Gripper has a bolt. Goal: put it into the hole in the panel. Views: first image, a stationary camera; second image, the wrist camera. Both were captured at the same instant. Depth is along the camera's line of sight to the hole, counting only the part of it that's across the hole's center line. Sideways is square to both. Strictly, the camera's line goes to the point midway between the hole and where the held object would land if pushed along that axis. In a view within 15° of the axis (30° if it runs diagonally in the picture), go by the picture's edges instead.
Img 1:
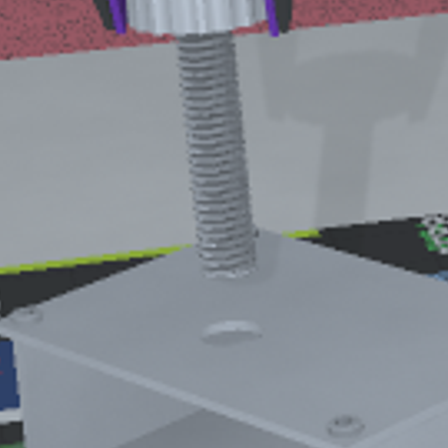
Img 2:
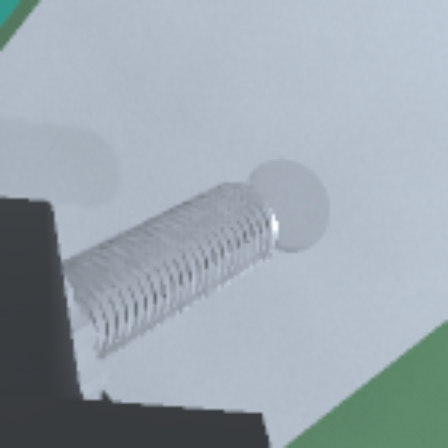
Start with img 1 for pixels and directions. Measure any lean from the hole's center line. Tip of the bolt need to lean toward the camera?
No
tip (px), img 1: (229, 270)
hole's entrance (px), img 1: (230, 333)
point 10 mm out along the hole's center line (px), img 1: (226, 287)
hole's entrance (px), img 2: (285, 206)
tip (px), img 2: (239, 224)
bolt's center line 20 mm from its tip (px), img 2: (157, 269)
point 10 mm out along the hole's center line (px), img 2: (253, 224)
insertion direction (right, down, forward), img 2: [0.54, -0.29, 0.79]
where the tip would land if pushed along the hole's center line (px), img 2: (284, 199)
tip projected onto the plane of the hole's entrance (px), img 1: (234, 332)
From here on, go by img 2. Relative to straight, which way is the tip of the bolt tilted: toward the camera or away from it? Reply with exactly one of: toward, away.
toward
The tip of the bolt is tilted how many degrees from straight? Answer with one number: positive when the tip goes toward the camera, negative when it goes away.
+2°
